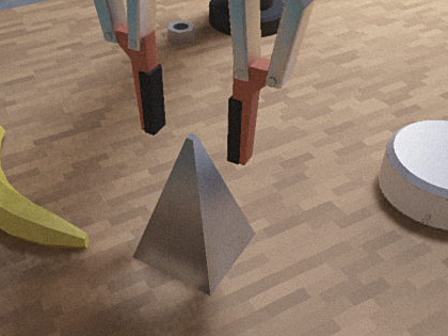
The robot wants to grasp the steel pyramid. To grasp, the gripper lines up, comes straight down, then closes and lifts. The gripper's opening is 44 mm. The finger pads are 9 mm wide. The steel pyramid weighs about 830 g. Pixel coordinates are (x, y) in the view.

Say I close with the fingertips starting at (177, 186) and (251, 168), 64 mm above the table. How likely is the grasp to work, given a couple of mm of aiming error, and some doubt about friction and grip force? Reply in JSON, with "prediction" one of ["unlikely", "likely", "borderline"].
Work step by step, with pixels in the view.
Way in: clear.
The fingers overlap it by 17 mm from their tips.
They meet a corner or a slope.
That's too steep for friction to hold.
Answer: {"prediction": "unlikely"}
